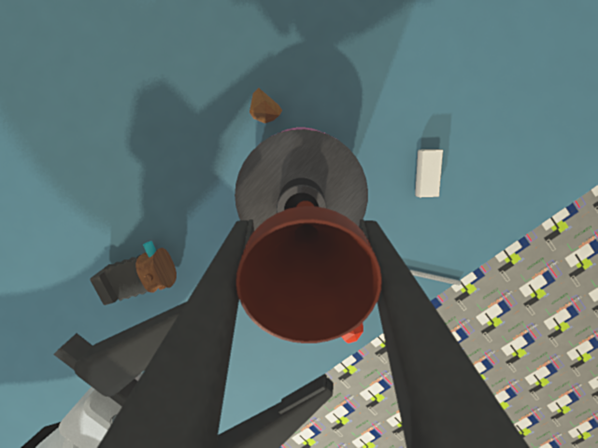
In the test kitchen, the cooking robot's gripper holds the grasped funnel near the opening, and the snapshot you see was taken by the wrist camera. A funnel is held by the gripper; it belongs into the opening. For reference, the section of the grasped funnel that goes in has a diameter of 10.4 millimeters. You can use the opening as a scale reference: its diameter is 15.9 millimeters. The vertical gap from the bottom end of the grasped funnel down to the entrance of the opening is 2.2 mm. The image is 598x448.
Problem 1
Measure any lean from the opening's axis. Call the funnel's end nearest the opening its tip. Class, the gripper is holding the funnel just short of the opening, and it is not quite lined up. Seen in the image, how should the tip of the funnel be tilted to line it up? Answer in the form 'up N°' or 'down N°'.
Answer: down 5°

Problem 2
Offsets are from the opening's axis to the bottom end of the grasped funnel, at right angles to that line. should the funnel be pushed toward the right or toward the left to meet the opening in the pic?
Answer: toward the left

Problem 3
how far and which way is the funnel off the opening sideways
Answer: 2 mm right

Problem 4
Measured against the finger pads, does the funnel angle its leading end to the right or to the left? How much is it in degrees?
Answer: 0°

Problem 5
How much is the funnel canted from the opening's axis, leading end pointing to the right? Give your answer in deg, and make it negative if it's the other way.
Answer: 0

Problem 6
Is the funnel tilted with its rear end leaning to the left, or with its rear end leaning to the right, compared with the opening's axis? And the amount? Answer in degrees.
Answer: 0°

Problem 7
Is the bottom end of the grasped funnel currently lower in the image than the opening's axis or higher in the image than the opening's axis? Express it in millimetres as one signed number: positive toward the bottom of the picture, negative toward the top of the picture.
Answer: -1
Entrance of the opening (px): [301, 210]
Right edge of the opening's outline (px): [319, 210]
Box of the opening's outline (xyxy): [283, 192, 319, 227]
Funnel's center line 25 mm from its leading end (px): [306, 232]
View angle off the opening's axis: 15°
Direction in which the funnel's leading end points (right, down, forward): [0.00, -0.38, 0.93]
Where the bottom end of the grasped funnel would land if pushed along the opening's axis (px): [305, 208]
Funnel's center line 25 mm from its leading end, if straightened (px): [306, 227]
